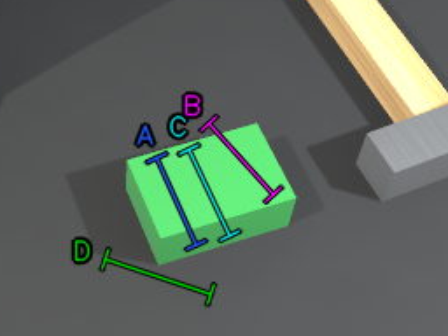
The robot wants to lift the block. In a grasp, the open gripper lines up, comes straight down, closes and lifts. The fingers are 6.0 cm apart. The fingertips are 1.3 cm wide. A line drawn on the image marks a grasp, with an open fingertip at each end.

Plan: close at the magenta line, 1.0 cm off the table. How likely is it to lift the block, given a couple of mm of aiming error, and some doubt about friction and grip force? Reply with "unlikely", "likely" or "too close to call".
unlikely
